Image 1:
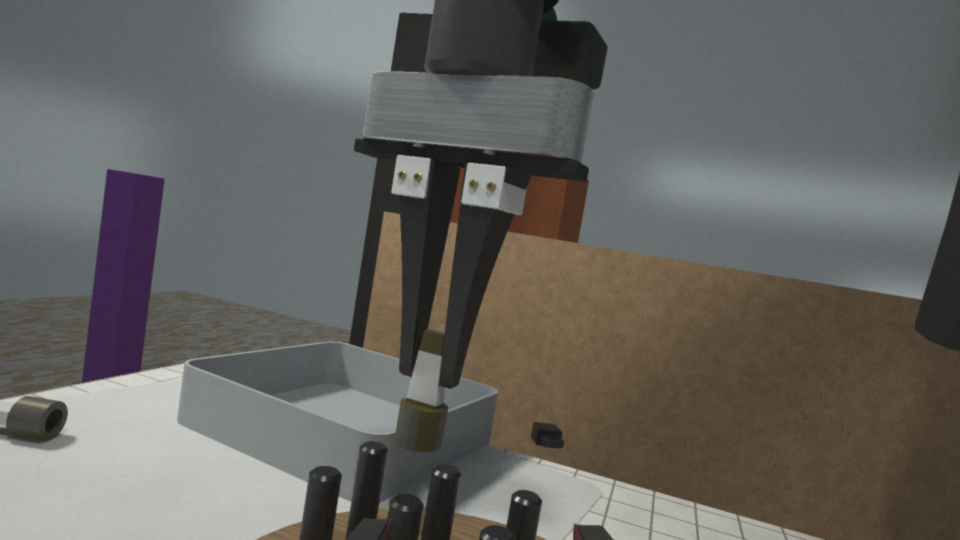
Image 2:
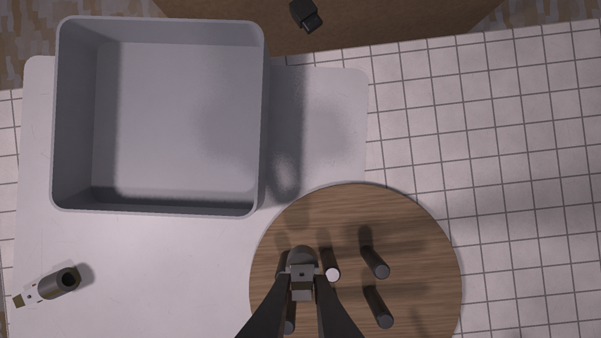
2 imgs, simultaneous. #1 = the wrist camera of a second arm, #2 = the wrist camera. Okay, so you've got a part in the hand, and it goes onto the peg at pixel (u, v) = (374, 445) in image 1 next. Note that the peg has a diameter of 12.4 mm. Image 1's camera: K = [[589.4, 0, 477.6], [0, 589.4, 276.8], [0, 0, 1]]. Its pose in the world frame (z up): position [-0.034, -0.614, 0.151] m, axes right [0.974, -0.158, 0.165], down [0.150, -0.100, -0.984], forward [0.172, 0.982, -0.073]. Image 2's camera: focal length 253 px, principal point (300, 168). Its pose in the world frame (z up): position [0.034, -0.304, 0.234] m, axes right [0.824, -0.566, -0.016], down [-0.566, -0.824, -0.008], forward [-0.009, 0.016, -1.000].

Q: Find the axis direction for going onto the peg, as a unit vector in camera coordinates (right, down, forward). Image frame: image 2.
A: [0.02, 0.01, 1.00]

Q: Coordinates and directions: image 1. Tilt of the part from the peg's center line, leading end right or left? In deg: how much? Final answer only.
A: 0.0°

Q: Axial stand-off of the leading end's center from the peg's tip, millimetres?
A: 2.0 mm

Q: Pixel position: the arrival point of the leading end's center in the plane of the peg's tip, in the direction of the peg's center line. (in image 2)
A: (302, 258)

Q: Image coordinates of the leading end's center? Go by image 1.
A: (418, 442)

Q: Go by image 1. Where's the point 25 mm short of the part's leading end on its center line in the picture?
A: (427, 389)

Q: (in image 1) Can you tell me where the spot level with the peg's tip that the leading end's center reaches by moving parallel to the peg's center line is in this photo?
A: (417, 446)

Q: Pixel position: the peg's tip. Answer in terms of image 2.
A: (282, 278)

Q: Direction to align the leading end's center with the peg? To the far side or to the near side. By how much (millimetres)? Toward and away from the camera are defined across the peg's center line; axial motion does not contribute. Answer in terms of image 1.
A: 5.0 mm to the near side

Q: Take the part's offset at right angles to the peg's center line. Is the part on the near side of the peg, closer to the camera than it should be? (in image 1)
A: No

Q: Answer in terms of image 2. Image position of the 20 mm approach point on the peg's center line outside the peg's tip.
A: (280, 291)

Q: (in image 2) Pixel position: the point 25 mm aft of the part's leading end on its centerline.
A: (302, 274)

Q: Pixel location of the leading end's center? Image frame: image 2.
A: (302, 259)

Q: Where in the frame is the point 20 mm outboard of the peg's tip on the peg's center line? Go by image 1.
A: (381, 401)

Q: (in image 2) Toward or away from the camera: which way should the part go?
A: Away from the camera

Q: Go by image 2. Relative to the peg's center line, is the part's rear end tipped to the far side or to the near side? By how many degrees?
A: 0.0°
